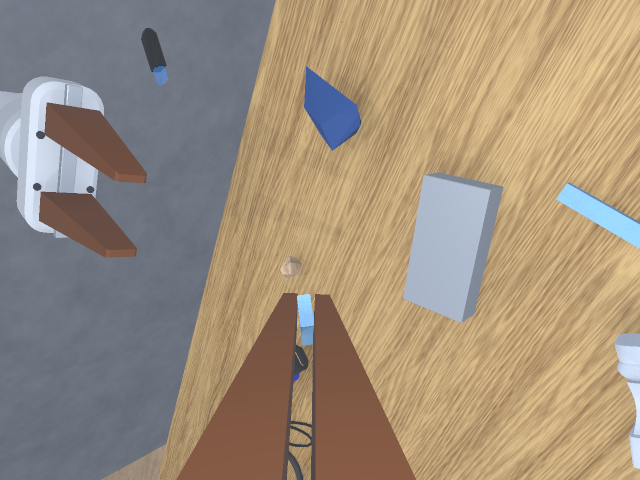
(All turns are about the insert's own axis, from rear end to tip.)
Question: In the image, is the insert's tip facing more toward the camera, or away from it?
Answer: Away

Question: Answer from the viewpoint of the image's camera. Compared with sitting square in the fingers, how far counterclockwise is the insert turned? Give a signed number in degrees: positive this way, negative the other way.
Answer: 10
